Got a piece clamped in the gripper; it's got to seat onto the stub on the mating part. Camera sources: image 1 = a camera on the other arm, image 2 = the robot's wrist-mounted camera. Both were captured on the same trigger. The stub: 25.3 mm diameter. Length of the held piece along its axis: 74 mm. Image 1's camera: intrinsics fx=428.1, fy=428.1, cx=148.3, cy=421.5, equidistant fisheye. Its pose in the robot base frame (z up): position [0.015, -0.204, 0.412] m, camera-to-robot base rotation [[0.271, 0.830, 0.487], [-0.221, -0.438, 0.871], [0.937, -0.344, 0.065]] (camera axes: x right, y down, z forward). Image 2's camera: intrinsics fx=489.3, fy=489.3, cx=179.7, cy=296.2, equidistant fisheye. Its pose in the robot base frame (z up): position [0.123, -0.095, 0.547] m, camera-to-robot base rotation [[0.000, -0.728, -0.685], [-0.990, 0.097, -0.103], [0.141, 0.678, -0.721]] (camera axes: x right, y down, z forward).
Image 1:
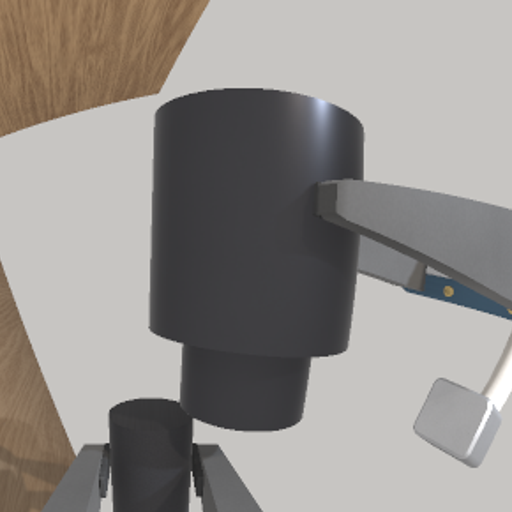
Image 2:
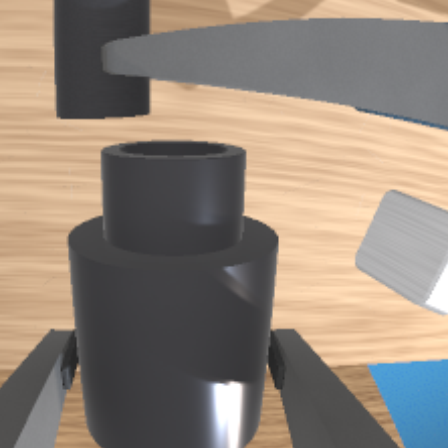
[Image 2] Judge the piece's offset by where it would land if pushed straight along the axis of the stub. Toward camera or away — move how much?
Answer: 20 mm away from the camera.
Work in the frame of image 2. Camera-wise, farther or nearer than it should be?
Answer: Nearer
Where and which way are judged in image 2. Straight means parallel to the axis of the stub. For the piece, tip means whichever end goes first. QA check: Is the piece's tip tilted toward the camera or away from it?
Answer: The tip is tilted 1.5° away from the camera.
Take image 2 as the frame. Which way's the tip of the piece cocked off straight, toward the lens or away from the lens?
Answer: Away
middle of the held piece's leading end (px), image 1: [241, 406]
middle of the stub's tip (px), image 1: [151, 412]
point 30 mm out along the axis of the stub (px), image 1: [151, 311]
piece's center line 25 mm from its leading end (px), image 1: [250, 314]
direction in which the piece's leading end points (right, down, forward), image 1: [-0.02, 0.92, 0.40]
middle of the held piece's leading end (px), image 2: [173, 148]
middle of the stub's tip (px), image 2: [103, 114]
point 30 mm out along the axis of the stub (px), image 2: [107, 220]
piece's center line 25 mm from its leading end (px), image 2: [173, 249]
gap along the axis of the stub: 7 mm
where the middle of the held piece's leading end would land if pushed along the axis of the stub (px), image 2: [173, 120]
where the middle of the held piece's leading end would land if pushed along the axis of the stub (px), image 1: [239, 428]
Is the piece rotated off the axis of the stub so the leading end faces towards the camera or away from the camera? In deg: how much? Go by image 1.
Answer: 0.7° towards
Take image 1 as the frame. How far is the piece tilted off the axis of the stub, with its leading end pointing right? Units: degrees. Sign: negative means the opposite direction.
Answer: -1.4
